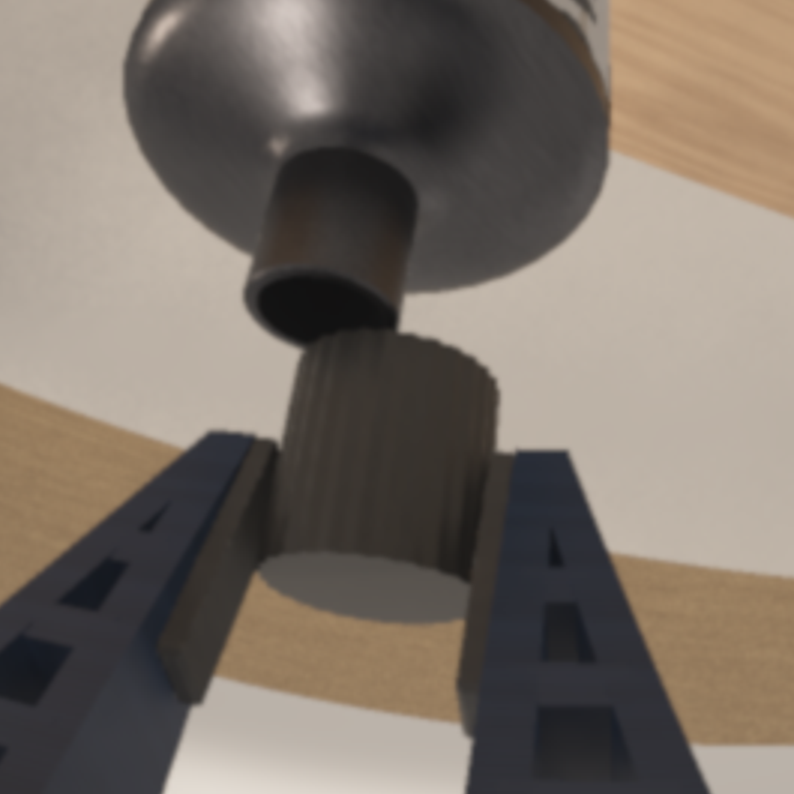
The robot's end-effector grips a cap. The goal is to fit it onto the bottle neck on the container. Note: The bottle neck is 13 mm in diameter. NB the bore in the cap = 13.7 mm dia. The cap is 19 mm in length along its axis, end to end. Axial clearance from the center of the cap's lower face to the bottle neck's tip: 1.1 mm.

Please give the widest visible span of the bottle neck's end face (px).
161 px
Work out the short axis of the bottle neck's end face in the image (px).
85 px
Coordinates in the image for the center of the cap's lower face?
(398, 384)
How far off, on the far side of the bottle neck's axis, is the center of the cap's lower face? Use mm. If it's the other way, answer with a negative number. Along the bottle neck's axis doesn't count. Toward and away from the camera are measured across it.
7
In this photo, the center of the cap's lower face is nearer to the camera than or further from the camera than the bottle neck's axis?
further
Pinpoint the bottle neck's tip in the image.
(320, 315)
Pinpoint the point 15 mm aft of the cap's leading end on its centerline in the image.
(376, 546)
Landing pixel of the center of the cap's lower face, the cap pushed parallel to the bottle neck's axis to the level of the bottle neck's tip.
(399, 373)
